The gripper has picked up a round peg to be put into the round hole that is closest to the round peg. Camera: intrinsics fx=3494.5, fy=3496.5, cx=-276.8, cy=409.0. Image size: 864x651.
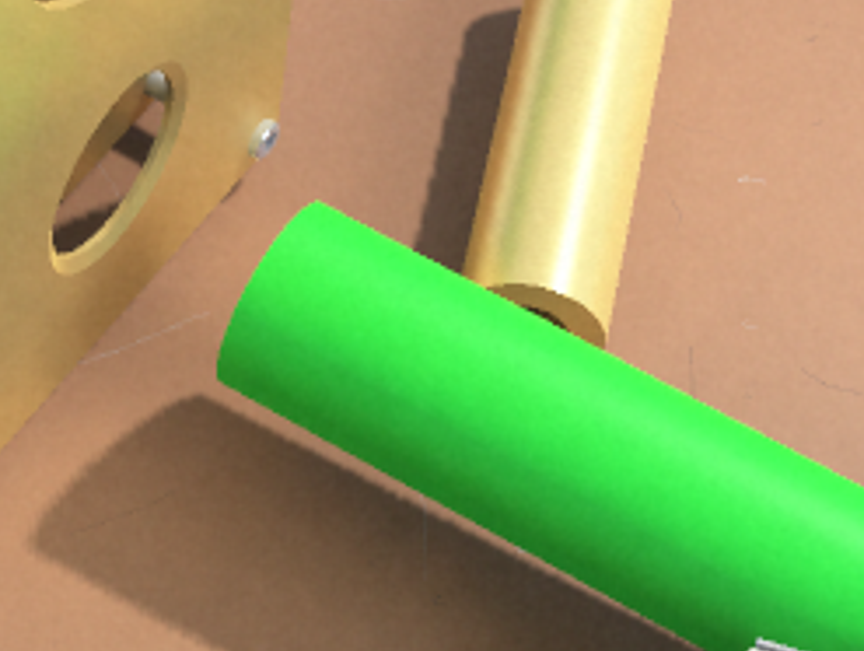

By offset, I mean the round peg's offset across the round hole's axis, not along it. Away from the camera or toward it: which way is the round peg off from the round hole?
away
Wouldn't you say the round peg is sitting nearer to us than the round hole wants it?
No
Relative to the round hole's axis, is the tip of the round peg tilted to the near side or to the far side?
near side
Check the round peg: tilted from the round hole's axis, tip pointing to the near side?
yes
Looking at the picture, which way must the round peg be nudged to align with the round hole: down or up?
Up
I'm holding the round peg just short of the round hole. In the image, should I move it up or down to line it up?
up
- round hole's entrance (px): (119,169)
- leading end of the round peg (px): (271,293)
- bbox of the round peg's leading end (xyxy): [216, 202, 325, 383]
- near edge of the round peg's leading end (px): (249,281)
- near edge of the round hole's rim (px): (88,151)
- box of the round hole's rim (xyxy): [58, 75, 179, 261]
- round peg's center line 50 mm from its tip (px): (593,466)
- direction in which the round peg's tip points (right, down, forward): [-0.81, -0.48, 0.35]
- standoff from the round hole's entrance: 2.4 cm
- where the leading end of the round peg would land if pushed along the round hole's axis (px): (126,212)
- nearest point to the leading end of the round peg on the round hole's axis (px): (267,251)
